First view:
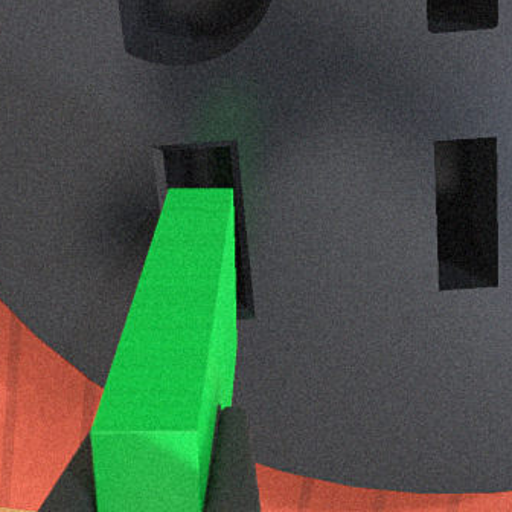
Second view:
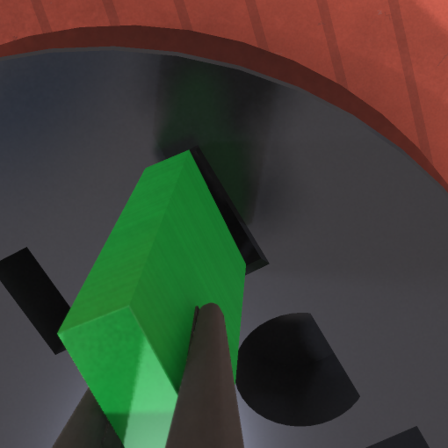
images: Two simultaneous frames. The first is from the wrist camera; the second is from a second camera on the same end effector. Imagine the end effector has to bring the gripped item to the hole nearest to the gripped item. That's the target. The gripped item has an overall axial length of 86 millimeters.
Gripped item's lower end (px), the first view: (204, 269)
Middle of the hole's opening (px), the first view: (205, 235)
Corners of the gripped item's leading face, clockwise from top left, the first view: (169, 188), (233, 188), (236, 344), (177, 345)
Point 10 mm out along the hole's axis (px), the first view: (200, 252)
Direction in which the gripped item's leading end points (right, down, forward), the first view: [-0.01, -0.34, 0.94]
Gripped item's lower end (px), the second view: (196, 217)
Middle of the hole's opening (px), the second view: (207, 219)
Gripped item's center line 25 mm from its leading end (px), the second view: (186, 255)
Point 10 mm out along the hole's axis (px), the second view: (204, 234)
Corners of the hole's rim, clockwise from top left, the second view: (150, 176), (195, 153), (261, 261), (218, 282)
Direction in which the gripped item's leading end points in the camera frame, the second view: [0.02, -0.27, 0.96]
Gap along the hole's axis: 7.7 mm
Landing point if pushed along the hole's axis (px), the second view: (198, 206)
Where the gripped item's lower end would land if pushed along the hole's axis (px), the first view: (207, 255)

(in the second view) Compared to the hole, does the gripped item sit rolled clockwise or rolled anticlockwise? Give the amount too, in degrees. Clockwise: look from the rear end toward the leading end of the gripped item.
5° clockwise

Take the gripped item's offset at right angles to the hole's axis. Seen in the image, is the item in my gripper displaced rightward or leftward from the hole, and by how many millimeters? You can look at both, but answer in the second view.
Leftward, 3.3 mm

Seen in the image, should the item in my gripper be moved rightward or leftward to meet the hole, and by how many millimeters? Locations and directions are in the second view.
Rightward, 3.3 mm

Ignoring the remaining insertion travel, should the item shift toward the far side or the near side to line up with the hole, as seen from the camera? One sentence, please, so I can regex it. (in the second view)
It should shift toward the far side.

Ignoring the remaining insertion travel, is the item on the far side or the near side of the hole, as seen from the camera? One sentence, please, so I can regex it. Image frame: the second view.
It is on the near side.

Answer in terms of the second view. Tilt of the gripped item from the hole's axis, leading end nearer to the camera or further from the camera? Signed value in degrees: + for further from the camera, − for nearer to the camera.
1

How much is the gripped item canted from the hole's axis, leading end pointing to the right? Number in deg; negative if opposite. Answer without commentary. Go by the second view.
2

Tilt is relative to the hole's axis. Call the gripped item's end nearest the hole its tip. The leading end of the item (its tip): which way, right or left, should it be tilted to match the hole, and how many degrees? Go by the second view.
Left, 2°
